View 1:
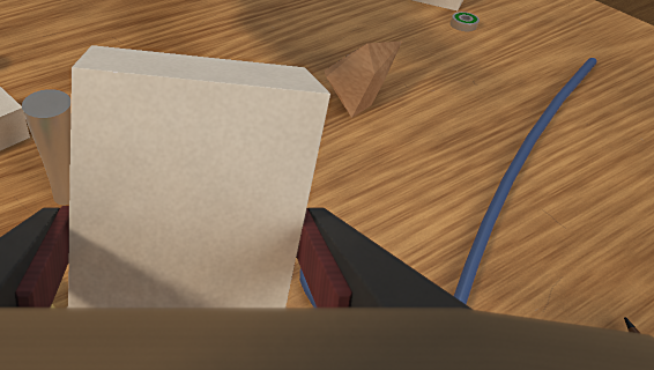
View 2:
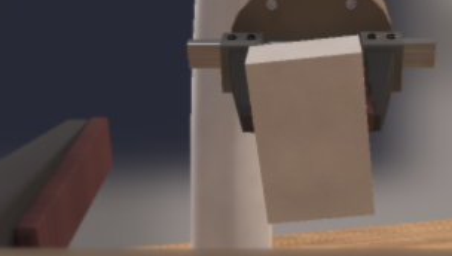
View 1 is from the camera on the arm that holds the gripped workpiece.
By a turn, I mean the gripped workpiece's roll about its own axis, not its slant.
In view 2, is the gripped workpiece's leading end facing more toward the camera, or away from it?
Toward

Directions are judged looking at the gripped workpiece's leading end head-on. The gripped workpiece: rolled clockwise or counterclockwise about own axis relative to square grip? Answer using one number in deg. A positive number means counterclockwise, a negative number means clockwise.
6

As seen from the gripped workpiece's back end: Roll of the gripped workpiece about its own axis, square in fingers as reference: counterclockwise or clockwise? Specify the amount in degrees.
Clockwise, 6°
